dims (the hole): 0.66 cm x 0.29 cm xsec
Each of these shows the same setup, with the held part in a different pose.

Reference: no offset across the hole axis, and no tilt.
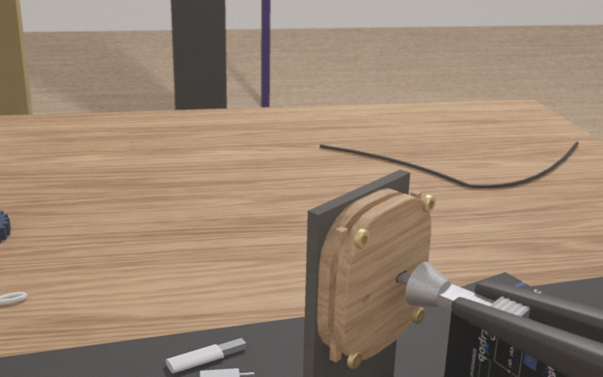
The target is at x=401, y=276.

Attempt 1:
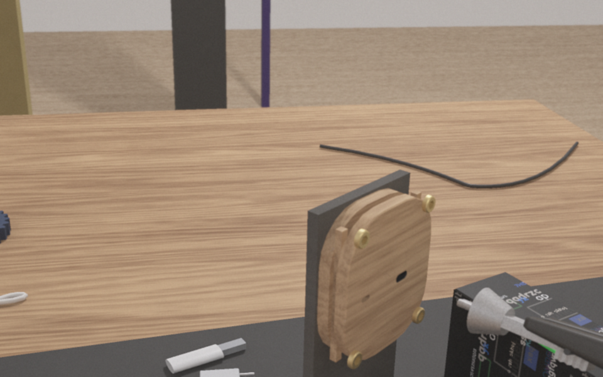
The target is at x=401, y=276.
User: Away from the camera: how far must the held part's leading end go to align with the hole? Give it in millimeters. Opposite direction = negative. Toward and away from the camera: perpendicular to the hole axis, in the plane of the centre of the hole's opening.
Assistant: -1.1
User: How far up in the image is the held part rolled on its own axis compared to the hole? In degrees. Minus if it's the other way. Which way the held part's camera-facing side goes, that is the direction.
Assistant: 26
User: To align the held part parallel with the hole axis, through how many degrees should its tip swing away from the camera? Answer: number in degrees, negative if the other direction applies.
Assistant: 0
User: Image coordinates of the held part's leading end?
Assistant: x=460, y=302
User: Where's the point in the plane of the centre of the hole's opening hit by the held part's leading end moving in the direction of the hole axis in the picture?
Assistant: x=402, y=278
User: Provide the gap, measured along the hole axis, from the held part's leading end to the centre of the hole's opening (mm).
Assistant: 24.3 mm

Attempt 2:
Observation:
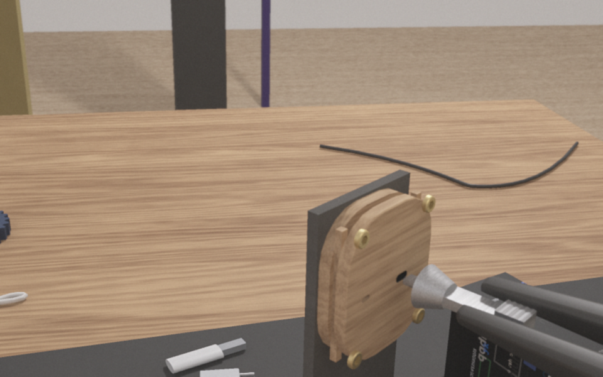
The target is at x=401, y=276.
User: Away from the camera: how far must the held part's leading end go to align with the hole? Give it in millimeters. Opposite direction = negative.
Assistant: 0.0
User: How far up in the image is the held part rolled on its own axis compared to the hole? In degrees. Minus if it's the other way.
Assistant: 0
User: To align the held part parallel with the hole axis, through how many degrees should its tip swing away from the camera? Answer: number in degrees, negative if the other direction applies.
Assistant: 0
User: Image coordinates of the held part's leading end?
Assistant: x=407, y=279
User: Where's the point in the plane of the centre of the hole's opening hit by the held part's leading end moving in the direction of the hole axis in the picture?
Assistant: x=401, y=276
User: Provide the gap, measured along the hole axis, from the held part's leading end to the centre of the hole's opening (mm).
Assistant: 2.5 mm

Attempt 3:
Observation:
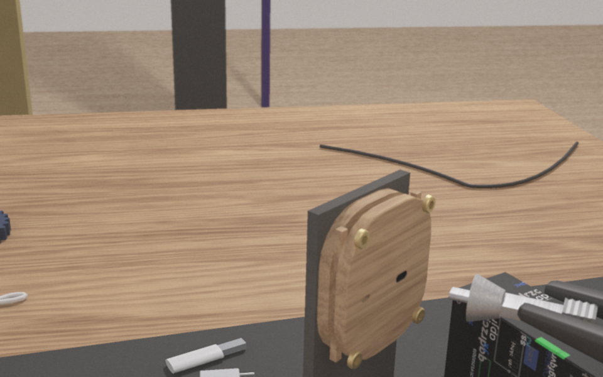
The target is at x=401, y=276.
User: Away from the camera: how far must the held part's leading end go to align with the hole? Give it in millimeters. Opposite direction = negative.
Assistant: 1.1
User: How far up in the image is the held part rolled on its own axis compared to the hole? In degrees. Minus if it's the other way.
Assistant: 0
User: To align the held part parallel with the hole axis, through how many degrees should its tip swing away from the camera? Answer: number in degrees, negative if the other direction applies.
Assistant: 15
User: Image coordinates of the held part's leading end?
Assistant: x=450, y=292
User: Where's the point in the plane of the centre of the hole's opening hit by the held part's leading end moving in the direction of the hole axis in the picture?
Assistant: x=401, y=272
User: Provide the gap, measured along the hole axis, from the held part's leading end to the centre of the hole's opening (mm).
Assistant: 20.5 mm

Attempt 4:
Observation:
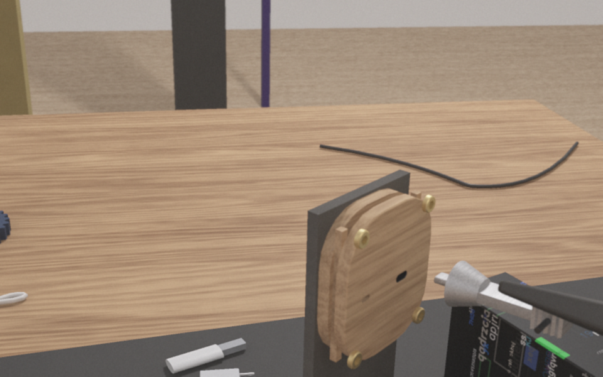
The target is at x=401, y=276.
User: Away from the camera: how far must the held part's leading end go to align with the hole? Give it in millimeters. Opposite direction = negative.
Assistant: 0.0
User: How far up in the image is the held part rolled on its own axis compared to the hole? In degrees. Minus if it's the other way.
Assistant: 0
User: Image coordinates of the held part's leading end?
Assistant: x=438, y=277
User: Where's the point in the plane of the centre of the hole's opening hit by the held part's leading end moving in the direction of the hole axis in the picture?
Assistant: x=406, y=264
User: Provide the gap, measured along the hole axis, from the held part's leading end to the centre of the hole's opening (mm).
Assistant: 13.5 mm

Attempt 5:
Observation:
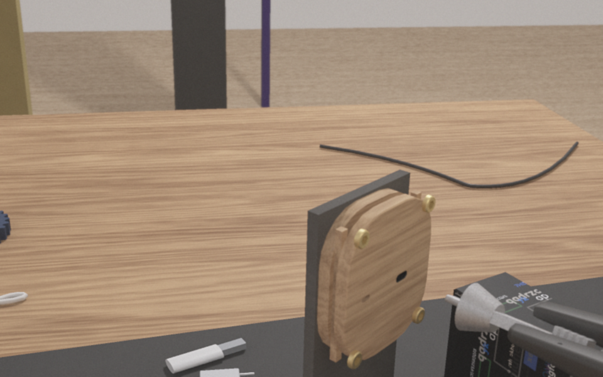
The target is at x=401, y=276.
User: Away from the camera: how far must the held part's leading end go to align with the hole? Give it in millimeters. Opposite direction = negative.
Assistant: 11.3
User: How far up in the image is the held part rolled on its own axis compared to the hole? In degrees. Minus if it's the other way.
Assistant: 30
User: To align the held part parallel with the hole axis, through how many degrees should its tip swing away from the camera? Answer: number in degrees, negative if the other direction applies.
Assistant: 0
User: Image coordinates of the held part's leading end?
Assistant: x=448, y=298
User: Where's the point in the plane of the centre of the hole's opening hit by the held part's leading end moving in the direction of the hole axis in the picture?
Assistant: x=386, y=273
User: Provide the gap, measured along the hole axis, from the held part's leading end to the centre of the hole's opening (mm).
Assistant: 25.3 mm

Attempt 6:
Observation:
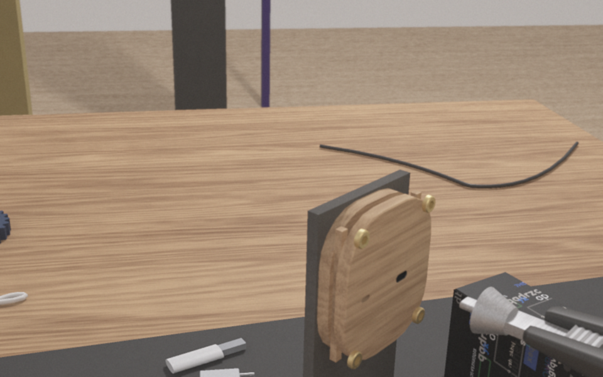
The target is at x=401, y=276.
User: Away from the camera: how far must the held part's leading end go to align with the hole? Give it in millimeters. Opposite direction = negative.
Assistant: 0.0
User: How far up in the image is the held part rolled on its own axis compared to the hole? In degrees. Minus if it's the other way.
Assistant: 0
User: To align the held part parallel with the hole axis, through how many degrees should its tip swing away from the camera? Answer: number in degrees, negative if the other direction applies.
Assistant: 0
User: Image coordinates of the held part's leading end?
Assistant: x=463, y=302
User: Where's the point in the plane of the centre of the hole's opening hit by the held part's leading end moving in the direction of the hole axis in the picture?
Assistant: x=401, y=276
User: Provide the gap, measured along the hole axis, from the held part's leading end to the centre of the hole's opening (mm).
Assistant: 25.7 mm

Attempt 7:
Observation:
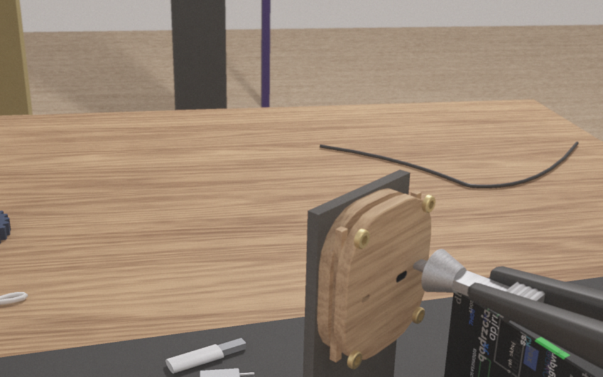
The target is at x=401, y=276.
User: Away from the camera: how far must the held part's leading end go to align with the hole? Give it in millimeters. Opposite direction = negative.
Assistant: -6.2
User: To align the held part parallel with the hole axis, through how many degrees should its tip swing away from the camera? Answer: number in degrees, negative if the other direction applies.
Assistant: 0
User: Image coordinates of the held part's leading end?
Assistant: x=417, y=263
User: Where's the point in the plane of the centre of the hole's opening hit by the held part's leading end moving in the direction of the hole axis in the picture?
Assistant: x=415, y=263
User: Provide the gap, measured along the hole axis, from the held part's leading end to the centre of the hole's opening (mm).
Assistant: 0.9 mm
